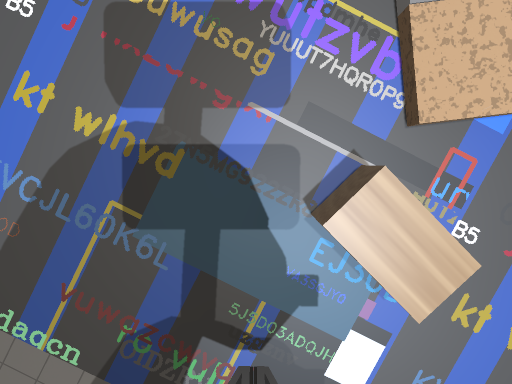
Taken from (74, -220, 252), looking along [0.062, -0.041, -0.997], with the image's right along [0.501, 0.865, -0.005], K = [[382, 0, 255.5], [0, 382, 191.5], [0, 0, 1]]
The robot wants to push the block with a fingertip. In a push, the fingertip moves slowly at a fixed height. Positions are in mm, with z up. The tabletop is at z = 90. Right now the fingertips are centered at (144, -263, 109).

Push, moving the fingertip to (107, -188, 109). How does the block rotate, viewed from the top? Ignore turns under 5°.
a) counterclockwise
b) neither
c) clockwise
c

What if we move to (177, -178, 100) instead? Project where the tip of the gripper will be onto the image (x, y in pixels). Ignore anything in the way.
(473, 328)
